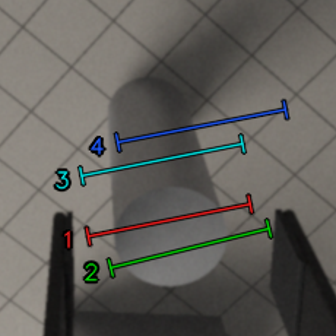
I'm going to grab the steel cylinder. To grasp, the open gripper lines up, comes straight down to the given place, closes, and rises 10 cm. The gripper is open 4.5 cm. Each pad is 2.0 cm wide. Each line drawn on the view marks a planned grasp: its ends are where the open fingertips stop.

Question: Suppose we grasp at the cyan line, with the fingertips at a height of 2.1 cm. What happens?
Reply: It's held firmly, and lifts cleanly.
